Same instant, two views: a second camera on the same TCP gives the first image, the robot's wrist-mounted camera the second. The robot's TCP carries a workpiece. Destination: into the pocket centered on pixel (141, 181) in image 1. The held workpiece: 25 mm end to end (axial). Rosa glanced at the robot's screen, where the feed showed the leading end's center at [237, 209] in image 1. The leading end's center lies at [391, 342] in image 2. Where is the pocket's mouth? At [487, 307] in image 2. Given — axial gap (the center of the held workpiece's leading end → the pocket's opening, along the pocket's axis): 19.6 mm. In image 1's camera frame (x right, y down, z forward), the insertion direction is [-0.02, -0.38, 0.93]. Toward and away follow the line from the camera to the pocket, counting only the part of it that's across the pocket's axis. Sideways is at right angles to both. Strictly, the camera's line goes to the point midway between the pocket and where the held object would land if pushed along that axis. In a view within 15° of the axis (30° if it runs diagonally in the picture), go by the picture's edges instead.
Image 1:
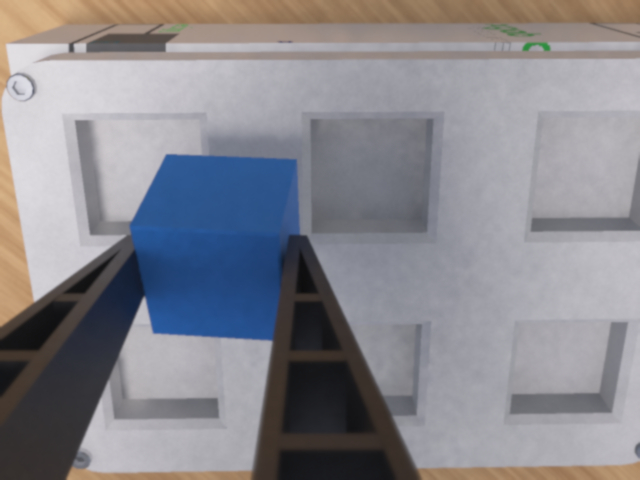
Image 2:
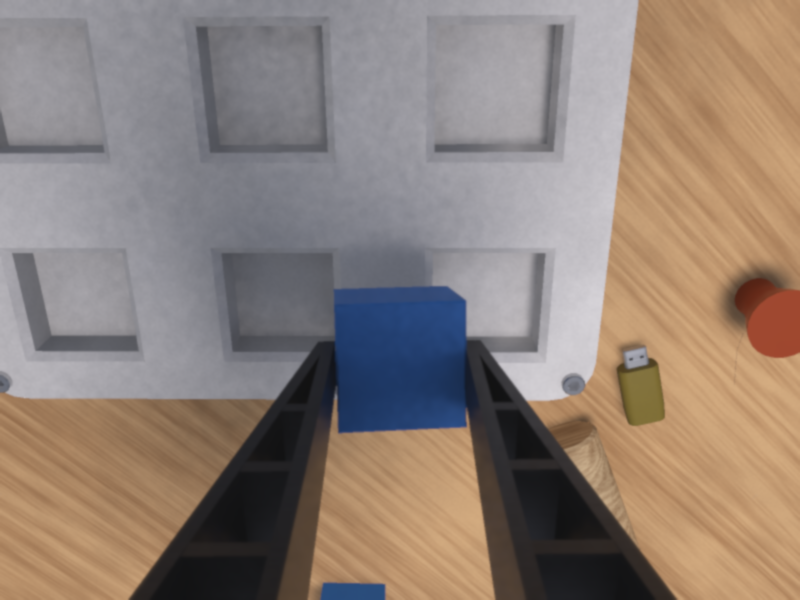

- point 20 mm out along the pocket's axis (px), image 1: [120, 211]
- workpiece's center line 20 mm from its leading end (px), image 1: [216, 271]
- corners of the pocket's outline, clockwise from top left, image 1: [71, 122], [198, 121], [205, 237], [87, 238]
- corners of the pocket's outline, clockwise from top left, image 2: [433, 255], [547, 255], [538, 356], [431, 355]
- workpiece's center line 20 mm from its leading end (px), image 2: [399, 362]
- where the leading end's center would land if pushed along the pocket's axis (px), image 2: [393, 307]
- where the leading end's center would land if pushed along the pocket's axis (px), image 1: [244, 180]

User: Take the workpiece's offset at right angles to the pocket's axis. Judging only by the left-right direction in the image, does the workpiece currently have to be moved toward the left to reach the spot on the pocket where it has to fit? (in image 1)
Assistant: Yes

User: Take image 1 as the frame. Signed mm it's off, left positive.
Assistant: -21 mm

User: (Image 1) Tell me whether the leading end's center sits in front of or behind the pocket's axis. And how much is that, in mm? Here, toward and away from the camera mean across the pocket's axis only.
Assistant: in front, 11 mm

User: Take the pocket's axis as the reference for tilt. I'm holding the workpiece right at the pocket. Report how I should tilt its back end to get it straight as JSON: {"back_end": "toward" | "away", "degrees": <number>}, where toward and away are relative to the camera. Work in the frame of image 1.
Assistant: {"back_end": "toward", "degrees": 17}

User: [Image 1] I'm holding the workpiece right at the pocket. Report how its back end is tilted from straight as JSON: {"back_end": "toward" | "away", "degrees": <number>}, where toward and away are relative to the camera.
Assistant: {"back_end": "away", "degrees": 17}
